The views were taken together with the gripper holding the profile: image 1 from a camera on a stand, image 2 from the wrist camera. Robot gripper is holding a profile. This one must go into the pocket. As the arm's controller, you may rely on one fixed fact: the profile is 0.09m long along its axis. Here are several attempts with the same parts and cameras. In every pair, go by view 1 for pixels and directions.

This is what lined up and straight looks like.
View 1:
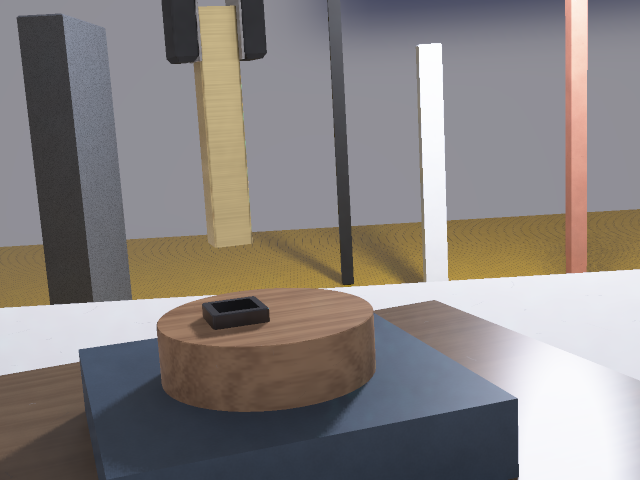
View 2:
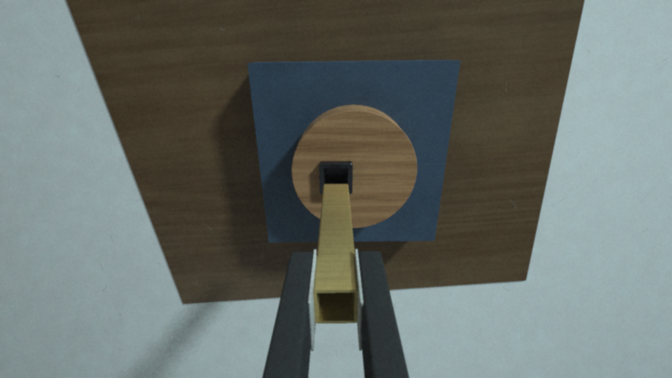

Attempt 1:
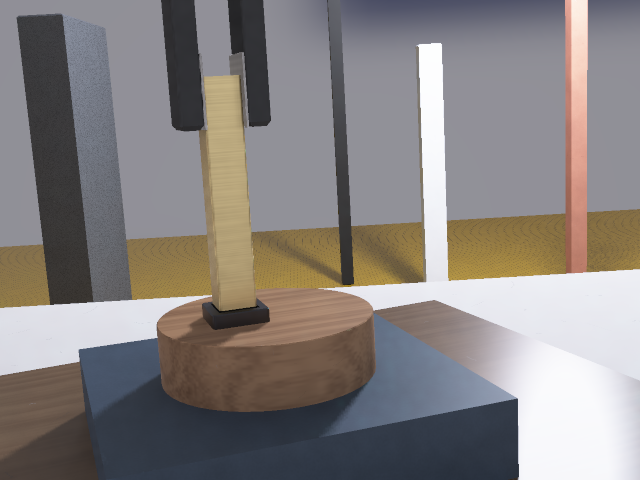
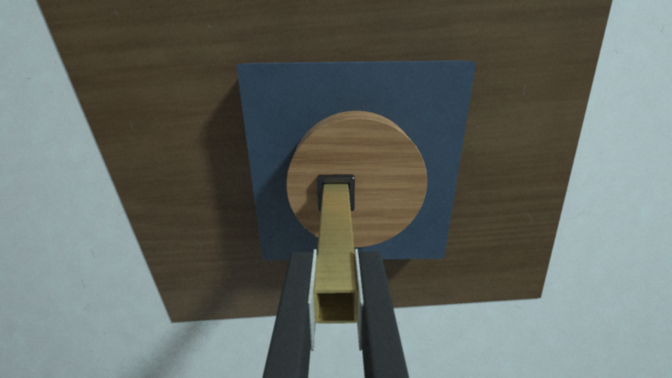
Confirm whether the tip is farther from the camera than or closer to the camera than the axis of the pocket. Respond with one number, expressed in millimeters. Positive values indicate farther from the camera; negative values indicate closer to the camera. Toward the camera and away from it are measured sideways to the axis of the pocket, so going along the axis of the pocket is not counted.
0
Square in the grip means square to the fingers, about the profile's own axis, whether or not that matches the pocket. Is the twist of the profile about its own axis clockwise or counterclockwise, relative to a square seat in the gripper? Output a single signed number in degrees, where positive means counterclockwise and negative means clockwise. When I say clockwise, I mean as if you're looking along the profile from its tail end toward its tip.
0
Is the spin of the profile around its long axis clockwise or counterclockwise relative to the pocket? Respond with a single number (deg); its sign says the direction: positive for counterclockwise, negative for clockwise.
0
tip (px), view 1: (234,304)
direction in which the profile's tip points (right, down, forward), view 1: [0.05, 0.98, 0.18]
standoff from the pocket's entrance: 0 mm

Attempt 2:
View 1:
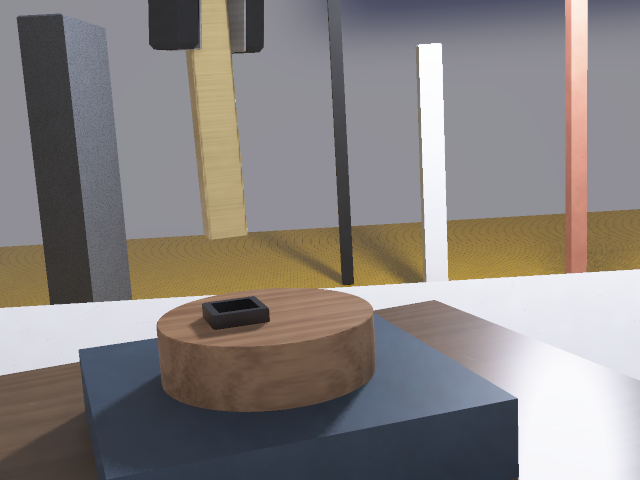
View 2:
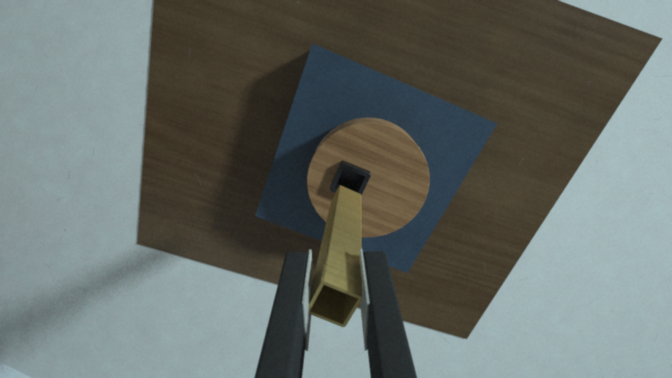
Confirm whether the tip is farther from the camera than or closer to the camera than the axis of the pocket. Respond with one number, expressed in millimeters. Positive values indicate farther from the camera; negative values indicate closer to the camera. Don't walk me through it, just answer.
-2
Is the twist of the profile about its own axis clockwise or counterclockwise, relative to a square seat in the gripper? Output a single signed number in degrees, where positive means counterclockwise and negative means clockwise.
-24
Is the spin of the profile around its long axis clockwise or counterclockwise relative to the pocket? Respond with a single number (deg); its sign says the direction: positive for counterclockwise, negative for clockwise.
-2
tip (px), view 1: (225,234)
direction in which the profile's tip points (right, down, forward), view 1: [0.07, 0.98, 0.19]
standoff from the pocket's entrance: 29 mm

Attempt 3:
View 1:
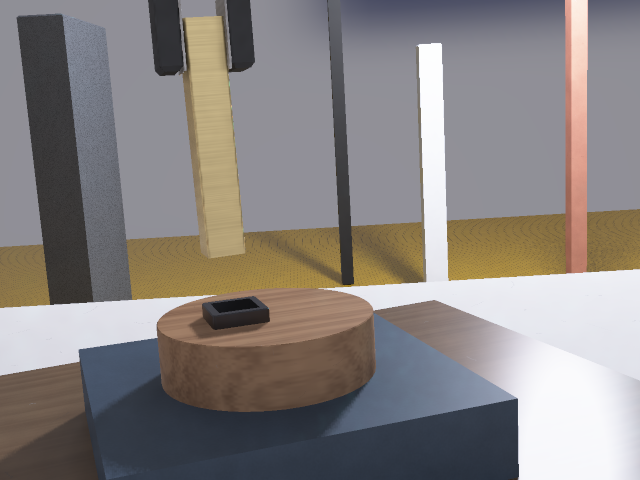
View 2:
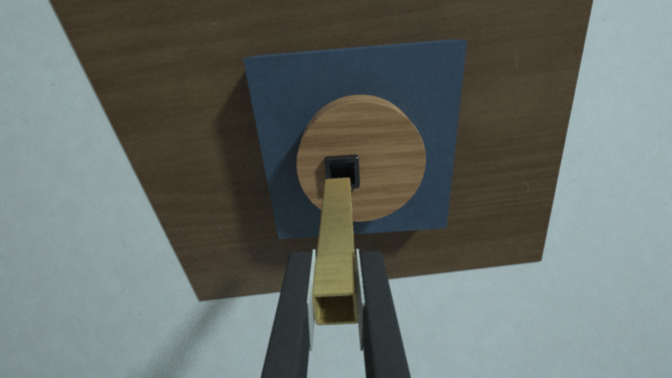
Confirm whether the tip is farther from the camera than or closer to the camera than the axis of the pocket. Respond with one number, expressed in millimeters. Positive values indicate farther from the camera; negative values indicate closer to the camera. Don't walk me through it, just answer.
-1
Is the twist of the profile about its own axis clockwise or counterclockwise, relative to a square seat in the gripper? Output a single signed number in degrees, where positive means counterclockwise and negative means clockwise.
4
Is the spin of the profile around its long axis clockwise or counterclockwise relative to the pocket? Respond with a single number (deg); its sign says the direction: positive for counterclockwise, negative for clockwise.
0
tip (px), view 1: (223,252)
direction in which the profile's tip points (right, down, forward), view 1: [0.08, 0.98, 0.18]
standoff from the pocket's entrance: 22 mm

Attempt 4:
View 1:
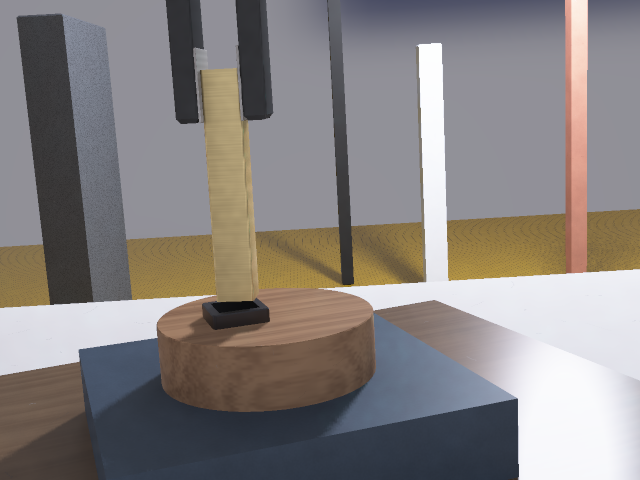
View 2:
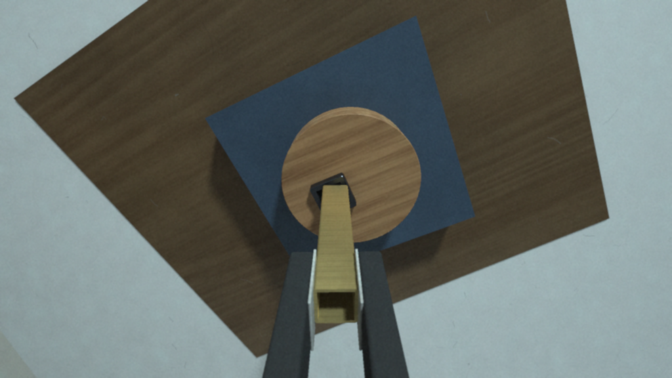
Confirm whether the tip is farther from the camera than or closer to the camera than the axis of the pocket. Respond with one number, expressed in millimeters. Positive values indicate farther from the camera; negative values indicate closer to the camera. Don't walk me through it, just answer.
2
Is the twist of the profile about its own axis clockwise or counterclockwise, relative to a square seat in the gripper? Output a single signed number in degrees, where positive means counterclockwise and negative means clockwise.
0
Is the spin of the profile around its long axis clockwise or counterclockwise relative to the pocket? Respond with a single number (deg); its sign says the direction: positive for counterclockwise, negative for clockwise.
-23
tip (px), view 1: (238,296)
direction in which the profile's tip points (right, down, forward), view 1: [0.05, 0.98, 0.17]
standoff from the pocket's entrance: 3 mm

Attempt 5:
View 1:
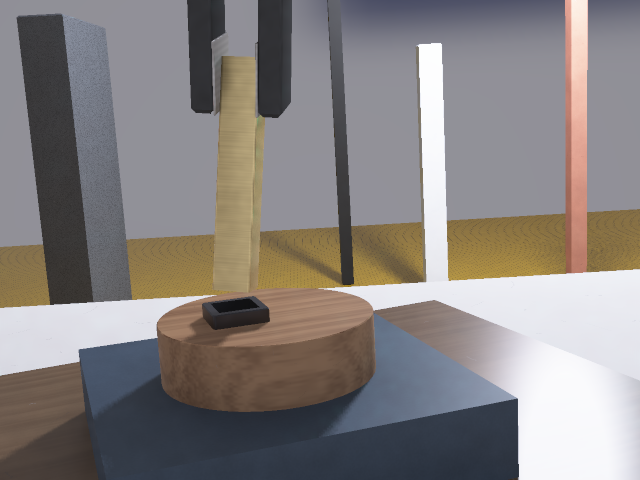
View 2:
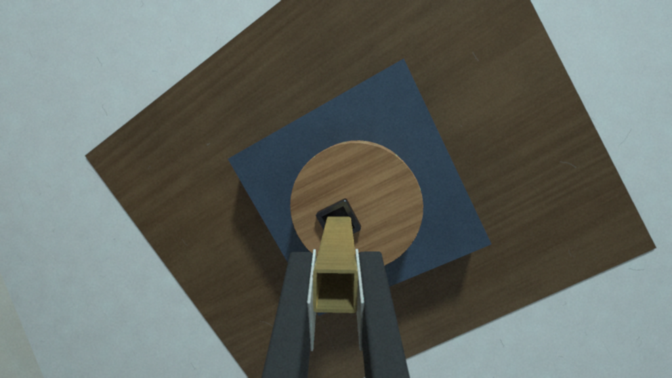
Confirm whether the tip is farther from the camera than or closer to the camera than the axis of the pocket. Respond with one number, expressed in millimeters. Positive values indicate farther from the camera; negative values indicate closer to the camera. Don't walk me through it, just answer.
-2
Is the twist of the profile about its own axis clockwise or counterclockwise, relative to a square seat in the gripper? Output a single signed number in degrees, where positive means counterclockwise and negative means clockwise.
-1
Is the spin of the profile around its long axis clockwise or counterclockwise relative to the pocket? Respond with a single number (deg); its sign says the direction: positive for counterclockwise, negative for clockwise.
-28
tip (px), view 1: (235,288)
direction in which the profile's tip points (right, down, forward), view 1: [-0.05, 0.99, 0.09]
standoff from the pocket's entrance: 7 mm
